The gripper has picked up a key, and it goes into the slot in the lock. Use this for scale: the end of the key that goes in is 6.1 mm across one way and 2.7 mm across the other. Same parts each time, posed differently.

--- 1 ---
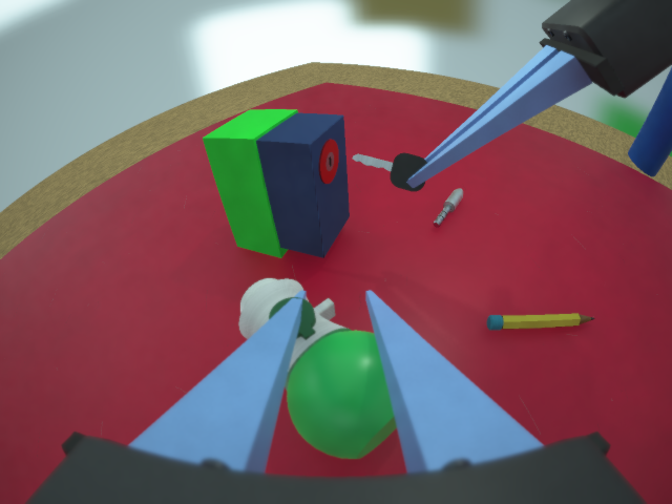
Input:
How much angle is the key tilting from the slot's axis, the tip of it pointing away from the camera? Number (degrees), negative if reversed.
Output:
-3

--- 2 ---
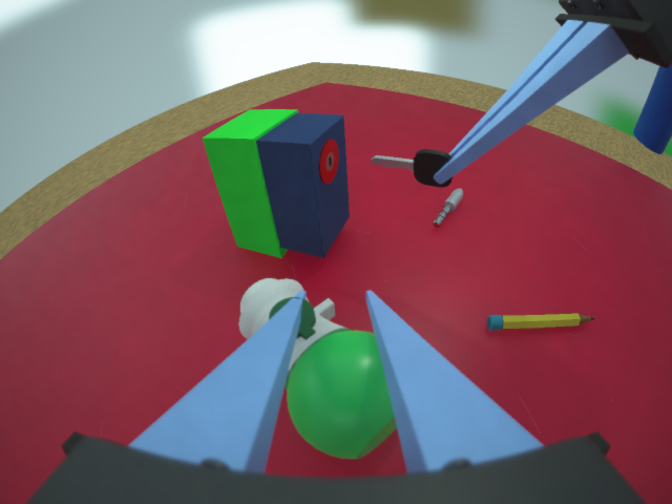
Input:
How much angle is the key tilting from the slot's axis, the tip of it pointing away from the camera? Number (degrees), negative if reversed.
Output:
+5

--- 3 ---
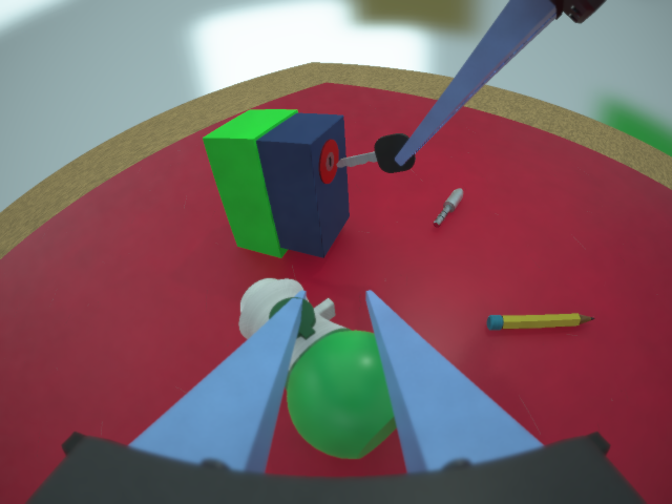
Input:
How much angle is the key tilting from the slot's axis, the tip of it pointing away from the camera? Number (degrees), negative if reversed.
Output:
+3

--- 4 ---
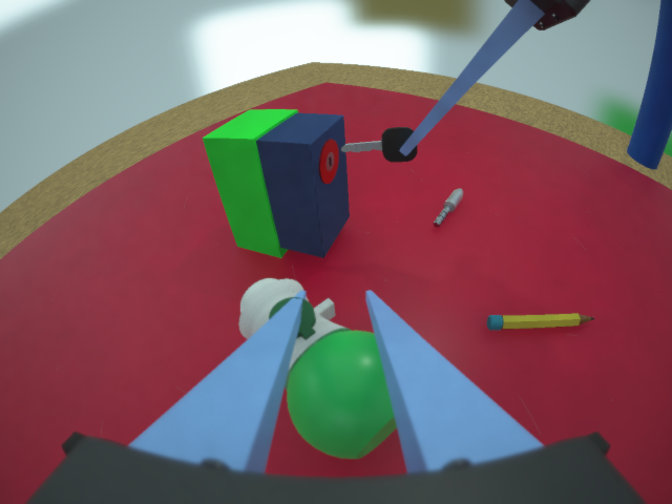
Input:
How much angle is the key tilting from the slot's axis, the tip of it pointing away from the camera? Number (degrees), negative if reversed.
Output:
-13

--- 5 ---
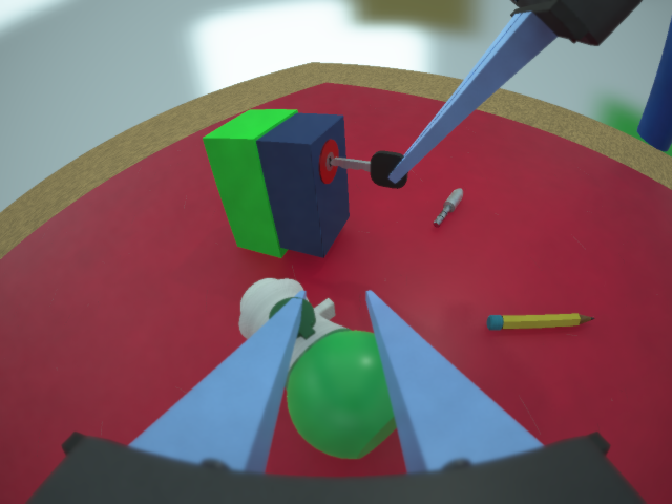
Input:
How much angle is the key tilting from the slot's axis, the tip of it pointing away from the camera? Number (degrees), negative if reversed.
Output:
0

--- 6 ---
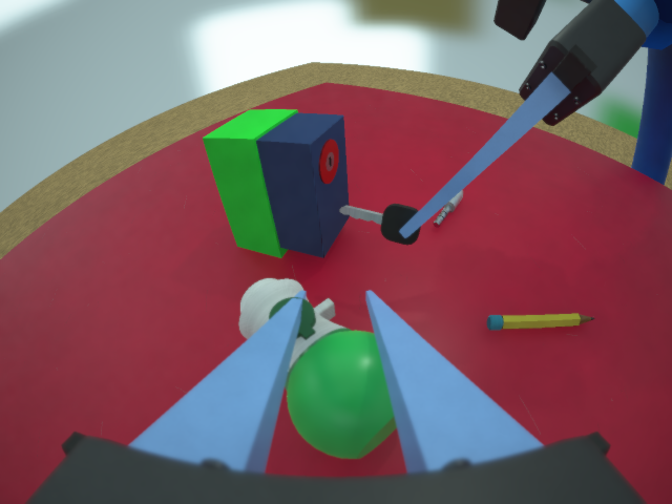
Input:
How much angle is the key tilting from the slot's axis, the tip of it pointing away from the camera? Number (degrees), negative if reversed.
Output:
-2
